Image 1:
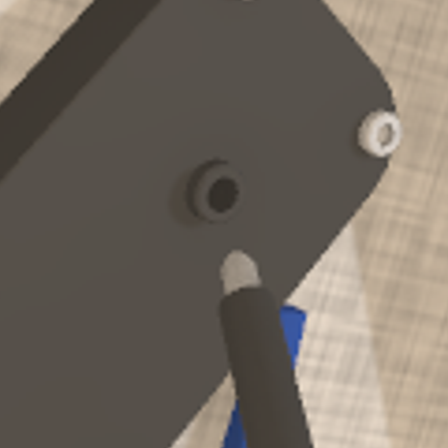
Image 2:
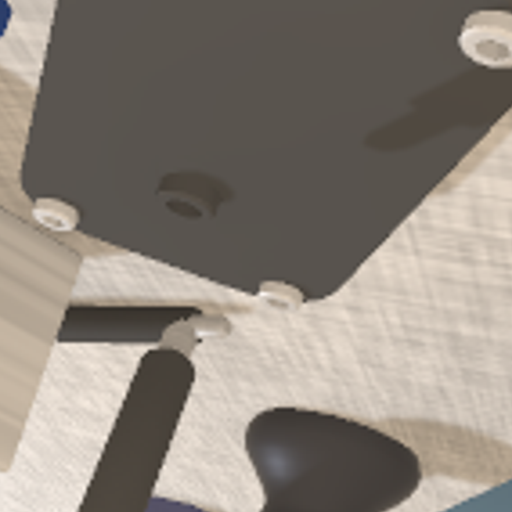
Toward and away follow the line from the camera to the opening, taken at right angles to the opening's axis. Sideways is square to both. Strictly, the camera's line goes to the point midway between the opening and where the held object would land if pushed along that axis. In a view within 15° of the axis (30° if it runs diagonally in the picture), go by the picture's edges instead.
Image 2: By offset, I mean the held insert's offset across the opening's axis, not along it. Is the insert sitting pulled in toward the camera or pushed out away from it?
Pulled in toward the camera, 6.4 mm.
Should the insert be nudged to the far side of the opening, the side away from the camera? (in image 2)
Yes
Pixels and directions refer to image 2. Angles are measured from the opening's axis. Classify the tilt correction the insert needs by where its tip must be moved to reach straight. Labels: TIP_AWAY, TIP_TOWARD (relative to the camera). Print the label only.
TIP_TOWARD
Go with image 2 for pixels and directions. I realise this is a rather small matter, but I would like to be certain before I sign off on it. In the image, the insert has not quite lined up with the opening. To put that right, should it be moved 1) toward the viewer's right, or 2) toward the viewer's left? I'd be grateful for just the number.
2
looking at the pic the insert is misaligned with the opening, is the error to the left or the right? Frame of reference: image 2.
to the right
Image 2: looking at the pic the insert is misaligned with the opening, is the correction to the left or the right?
to the left
